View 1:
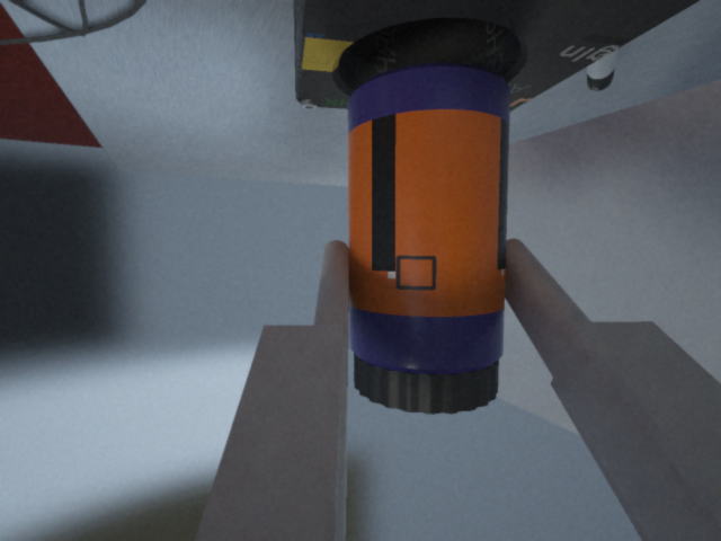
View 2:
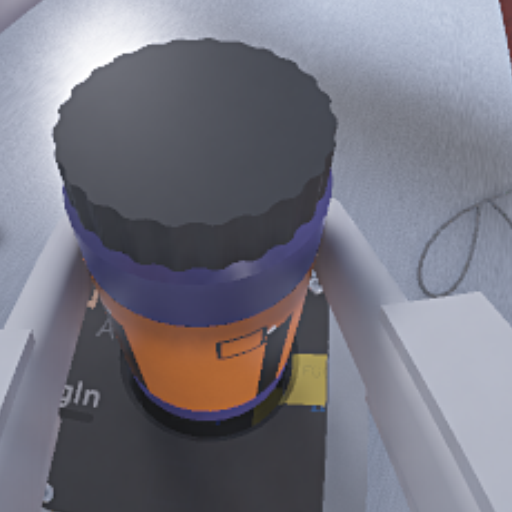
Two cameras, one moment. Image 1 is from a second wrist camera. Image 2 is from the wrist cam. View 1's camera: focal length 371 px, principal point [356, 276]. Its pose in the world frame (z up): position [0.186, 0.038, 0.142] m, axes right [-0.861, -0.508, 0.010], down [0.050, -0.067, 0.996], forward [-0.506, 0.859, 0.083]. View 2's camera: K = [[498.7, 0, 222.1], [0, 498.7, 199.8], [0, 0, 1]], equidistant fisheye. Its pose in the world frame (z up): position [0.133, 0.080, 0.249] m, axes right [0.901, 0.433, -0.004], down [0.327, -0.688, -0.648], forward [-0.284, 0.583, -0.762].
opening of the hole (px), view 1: [425, 74]
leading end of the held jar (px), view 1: [425, 98]
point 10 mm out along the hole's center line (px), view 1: [425, 104]
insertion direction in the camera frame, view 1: [-0.01, -1.00, -0.08]
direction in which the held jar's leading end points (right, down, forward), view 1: [-0.01, -1.00, -0.08]
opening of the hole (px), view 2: [208, 354]
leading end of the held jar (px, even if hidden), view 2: [207, 346]
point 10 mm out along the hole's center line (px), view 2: [208, 343]
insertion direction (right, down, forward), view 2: [0.00, 0.65, 0.76]
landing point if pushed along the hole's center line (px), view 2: [208, 355]
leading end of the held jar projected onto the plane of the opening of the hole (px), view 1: [426, 74]
